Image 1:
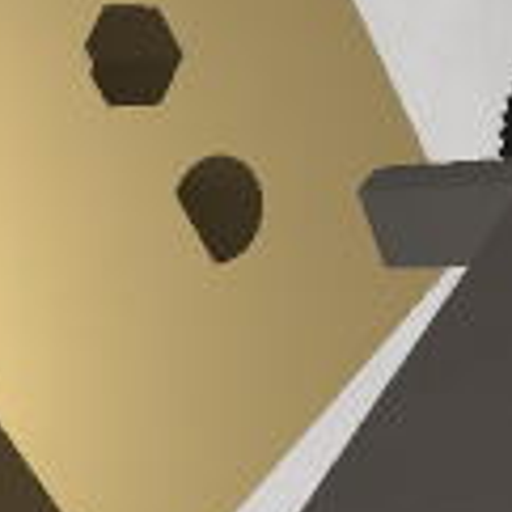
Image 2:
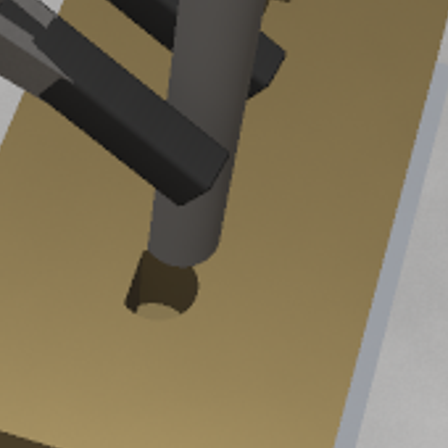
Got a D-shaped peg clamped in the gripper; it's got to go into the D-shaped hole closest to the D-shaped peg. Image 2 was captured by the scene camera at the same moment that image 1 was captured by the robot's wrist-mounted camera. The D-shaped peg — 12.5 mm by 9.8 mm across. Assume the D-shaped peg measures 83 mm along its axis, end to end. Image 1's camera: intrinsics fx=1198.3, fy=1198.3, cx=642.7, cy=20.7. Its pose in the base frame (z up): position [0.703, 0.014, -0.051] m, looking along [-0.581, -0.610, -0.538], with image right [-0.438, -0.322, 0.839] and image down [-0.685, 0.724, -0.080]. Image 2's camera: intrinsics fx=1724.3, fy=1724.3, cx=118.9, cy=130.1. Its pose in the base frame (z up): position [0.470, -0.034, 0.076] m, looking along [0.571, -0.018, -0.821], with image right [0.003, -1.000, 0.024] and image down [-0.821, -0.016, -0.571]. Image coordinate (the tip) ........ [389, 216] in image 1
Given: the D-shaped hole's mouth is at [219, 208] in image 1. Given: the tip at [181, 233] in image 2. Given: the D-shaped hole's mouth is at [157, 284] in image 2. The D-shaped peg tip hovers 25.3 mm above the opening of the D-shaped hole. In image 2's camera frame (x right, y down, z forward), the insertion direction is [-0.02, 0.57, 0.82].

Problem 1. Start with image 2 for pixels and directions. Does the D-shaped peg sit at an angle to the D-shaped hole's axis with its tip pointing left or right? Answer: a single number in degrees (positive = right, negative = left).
-2

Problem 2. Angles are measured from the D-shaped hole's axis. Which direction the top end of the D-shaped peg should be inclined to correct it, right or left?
It should be inclined to the left.
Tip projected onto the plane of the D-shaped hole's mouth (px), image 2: [173, 310]
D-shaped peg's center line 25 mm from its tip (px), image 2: [195, 143]
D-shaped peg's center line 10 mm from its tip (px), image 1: [450, 214]

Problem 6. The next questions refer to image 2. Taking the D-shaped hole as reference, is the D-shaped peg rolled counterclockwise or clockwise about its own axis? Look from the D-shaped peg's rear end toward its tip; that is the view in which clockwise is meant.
Clockwise
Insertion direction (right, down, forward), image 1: [-0.84, 0.08, 0.54]

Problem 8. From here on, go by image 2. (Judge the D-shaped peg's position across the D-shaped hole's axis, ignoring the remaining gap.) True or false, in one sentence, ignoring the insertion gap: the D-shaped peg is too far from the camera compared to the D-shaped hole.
False, it is not too far from the camera.

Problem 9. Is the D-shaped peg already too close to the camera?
Yes
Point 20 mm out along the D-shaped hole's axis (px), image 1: [325, 209]
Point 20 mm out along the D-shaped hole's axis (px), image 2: [162, 223]
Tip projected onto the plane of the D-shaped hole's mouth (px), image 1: [254, 215]

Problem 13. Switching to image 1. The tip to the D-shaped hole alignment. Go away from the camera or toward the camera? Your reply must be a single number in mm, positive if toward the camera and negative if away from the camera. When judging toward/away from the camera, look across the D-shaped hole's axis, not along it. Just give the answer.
5.7

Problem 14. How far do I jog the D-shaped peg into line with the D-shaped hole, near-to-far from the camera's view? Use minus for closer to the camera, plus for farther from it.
-5.7 mm
